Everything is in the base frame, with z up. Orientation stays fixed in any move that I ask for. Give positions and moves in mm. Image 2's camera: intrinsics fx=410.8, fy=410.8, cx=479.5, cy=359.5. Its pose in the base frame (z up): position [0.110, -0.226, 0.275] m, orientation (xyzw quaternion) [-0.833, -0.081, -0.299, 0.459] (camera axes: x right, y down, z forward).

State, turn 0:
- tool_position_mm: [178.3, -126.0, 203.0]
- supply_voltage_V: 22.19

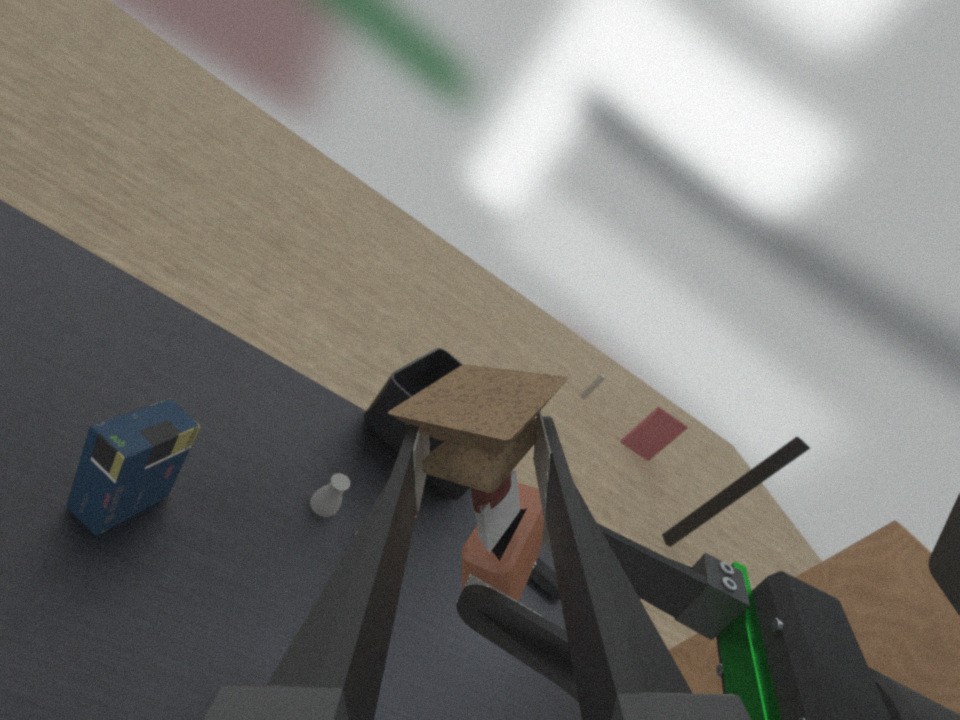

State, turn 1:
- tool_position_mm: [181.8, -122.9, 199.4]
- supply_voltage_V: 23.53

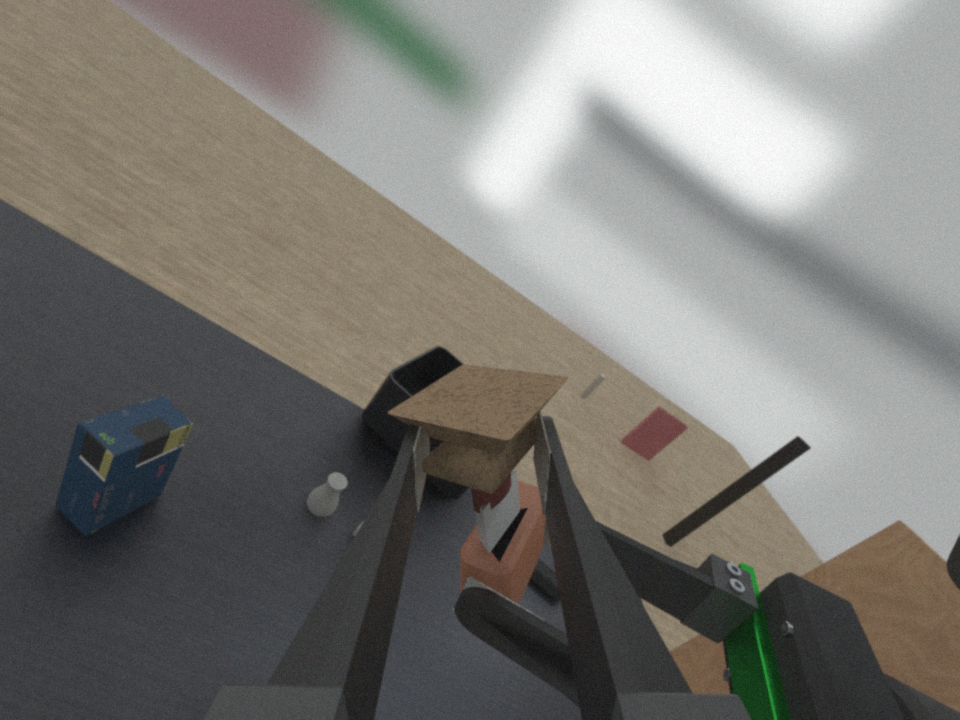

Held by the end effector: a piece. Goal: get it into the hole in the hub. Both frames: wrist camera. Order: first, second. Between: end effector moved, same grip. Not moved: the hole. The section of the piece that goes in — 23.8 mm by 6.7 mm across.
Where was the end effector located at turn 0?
[178.3, -126.0, 203.0]

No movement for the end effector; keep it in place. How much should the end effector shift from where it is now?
[0.0, 0.0, 0.0]

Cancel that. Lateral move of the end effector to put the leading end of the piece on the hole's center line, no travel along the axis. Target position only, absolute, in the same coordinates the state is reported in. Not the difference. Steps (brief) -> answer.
Now at [181.8, -122.9, 199.4]
Move by [1.9, 0.4, 1.1]
x: 181.8 + 1.9 = 183.7
y: -122.9 + 0.4 = -122.5
z: 199.4 + 1.1 = 200.5
Final answer: [183.7, -122.5, 200.5]
